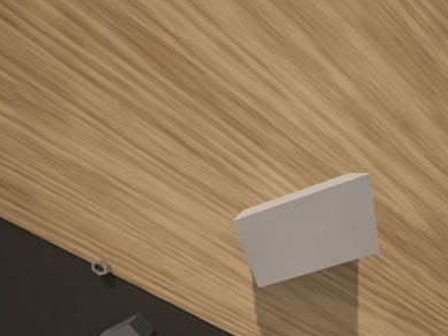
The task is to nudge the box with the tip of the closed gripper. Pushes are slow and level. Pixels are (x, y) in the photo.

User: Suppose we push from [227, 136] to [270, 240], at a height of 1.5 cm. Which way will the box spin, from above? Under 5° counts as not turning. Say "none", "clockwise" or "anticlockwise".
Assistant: anticlockwise
